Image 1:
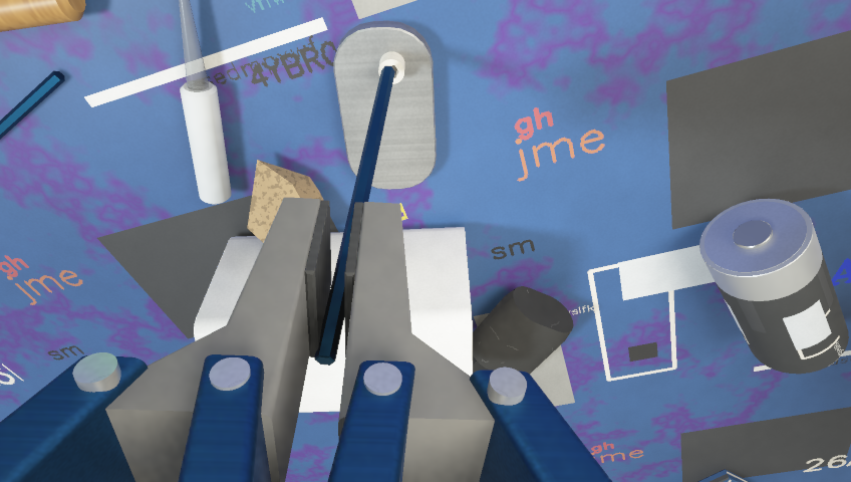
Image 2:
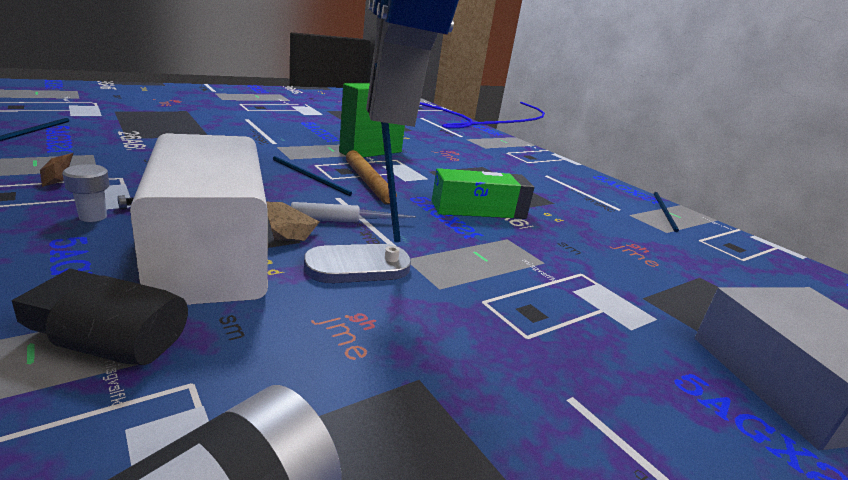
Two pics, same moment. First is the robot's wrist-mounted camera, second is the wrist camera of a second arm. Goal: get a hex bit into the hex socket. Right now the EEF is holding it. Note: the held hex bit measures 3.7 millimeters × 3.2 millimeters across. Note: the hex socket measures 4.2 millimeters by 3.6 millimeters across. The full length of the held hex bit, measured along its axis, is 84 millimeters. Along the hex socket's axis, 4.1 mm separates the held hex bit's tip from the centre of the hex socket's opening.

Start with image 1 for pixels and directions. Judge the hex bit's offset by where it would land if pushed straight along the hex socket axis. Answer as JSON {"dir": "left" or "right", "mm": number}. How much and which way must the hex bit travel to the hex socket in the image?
{"dir": "right", "mm": 0.8}
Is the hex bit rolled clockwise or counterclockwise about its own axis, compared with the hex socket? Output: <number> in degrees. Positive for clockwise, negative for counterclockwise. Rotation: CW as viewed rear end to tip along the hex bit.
7
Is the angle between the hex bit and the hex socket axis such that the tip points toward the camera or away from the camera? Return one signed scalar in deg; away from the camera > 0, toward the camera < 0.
-12
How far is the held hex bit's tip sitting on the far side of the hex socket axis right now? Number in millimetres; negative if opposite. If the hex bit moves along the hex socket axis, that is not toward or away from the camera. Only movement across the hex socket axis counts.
-2.0
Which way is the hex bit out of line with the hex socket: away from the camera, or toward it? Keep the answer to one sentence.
It is out of line toward the camera.
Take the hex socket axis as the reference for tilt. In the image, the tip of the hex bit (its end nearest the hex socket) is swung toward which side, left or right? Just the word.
right
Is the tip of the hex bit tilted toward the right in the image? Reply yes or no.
yes
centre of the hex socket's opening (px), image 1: [391, 71]
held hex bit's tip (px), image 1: [388, 70]
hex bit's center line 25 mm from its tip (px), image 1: [374, 132]
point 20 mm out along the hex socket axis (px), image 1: [387, 105]
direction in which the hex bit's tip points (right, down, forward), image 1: [0.09, -0.78, 0.62]
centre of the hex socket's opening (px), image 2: [392, 249]
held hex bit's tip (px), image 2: [397, 241]
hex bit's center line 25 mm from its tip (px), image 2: [392, 193]
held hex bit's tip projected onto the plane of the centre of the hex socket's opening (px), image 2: [396, 248]
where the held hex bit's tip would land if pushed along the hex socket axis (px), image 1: [389, 64]
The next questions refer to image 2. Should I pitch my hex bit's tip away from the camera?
Yes.
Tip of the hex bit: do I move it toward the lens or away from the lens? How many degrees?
Away from the lens, 2°
